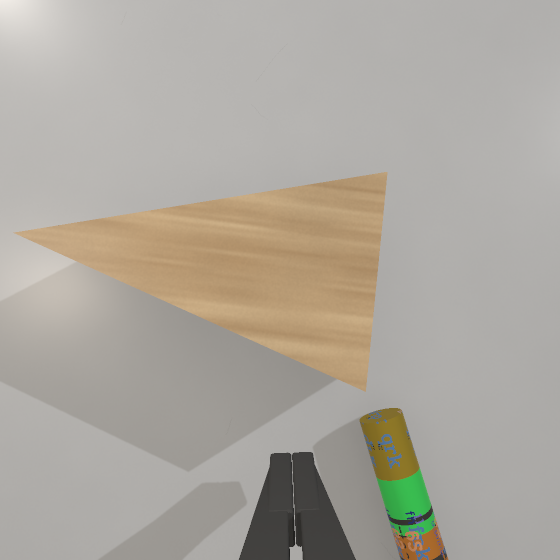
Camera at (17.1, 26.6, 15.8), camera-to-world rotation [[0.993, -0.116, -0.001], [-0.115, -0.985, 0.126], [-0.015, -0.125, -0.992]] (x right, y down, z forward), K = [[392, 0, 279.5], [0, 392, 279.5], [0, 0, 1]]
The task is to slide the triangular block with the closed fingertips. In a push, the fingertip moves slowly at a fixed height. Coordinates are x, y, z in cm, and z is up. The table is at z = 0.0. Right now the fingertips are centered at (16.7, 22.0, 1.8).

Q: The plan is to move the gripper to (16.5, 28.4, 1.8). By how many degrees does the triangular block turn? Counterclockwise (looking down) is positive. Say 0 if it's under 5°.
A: 23
